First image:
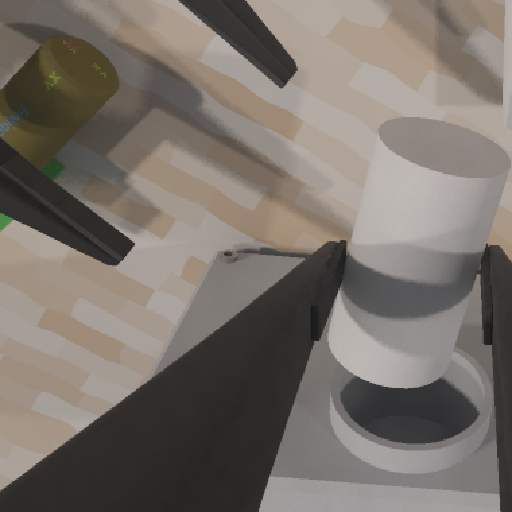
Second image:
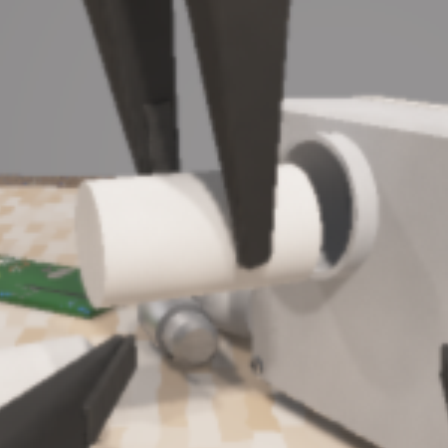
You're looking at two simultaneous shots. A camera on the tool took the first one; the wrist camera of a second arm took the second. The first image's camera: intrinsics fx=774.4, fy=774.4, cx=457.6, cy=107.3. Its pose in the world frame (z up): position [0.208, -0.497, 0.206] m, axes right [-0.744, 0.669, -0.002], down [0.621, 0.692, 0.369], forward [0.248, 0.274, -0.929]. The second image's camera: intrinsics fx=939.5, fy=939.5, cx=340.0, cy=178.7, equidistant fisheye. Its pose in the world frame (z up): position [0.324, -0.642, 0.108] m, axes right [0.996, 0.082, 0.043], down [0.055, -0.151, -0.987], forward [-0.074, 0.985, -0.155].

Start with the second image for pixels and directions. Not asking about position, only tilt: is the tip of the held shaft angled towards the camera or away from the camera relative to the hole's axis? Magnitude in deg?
9 deg towards
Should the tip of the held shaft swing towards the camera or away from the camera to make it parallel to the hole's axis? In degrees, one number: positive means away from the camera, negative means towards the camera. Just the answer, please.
9
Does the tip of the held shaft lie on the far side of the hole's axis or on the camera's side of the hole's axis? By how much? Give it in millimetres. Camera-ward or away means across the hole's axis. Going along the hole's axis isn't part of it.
5 mm to the camera's side
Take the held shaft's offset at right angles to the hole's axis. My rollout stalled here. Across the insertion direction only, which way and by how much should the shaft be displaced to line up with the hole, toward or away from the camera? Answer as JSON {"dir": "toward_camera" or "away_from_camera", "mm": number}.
{"dir": "away_from_camera", "mm": 5}
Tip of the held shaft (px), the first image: (389, 344)
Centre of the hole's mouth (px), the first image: (412, 387)
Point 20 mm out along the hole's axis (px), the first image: (420, 315)
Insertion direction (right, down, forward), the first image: [-0.10, 0.92, 0.37]
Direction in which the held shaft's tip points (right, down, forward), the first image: [-0.26, 0.91, 0.32]
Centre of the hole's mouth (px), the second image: (312, 206)
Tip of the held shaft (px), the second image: (293, 223)
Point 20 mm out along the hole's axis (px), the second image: (244, 212)
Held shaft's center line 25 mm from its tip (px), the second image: (196, 233)
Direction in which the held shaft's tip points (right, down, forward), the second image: [0.88, -0.08, 0.47]
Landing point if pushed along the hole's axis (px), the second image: (326, 219)
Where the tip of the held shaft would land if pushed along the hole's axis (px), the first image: (386, 378)
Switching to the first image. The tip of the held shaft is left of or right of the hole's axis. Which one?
Left
